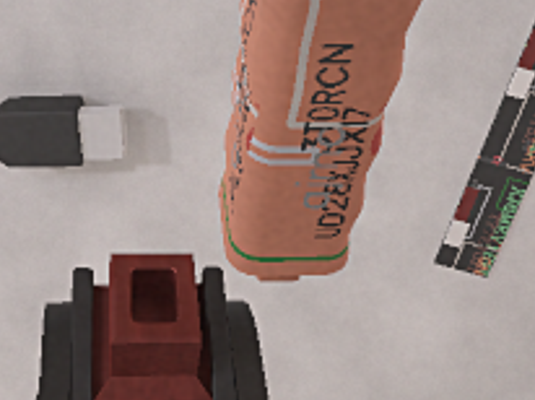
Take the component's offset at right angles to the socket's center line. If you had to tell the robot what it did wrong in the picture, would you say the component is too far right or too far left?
I'd say it's too far right.
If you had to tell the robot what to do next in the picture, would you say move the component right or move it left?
I'd say move it left.
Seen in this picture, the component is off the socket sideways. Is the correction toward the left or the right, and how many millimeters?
Toward the left, 9.3 mm
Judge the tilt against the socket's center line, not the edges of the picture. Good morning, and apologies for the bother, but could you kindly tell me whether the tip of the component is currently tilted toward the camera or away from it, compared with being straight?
Away
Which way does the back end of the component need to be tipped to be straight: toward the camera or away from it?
The back end needs to be tipped away from the camera.
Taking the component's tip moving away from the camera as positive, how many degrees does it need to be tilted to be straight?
-2°
